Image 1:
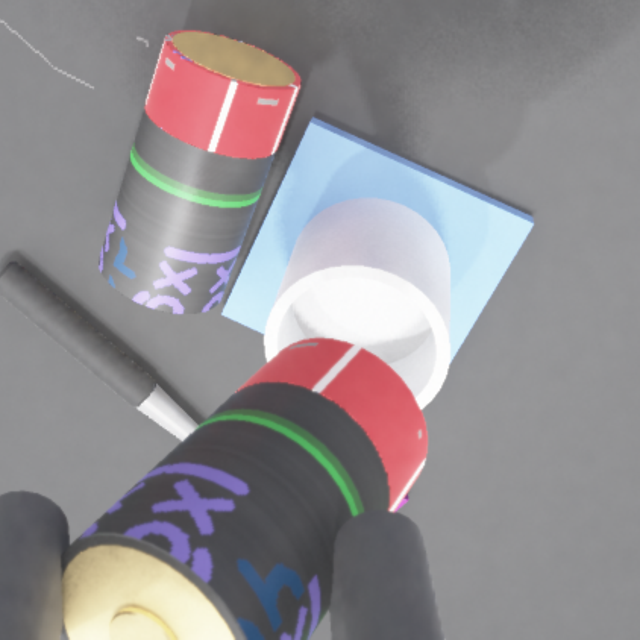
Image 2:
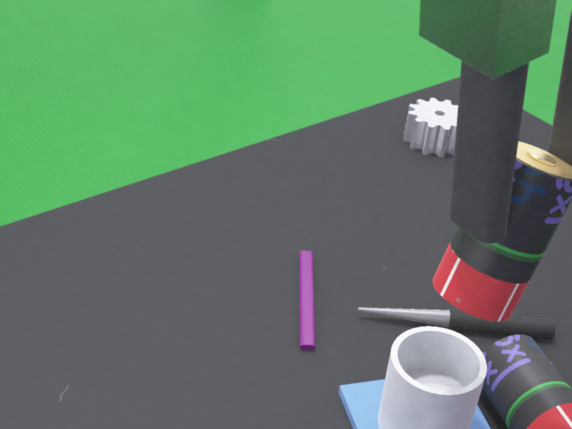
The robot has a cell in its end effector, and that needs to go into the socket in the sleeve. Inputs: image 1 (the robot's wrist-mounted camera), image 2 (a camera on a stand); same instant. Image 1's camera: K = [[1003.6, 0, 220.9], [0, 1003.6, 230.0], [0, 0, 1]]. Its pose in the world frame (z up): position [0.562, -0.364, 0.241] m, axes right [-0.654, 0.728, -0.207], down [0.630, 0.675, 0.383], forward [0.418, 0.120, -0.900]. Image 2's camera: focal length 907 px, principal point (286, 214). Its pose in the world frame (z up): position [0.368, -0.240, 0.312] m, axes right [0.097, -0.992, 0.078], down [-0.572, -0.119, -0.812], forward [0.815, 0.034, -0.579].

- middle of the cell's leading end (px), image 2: (471, 297)

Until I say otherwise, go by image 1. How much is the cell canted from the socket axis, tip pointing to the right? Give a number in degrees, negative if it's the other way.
19

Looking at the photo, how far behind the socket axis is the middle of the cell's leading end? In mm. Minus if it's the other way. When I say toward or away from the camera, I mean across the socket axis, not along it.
-8.5

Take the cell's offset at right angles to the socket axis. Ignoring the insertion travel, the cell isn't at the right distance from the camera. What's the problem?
It's too close to the camera.
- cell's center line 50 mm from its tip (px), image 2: (527, 185)
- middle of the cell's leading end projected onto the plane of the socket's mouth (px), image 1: (359, 315)
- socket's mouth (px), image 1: (355, 349)
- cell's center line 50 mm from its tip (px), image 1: (193, 592)
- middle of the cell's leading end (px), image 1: (340, 420)
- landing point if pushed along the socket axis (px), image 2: (452, 371)
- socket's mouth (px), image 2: (438, 359)
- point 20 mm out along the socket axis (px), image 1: (347, 398)
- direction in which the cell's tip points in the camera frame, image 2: [-0.33, 0.86, 0.39]

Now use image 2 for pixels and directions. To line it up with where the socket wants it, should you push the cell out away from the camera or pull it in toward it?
Push out
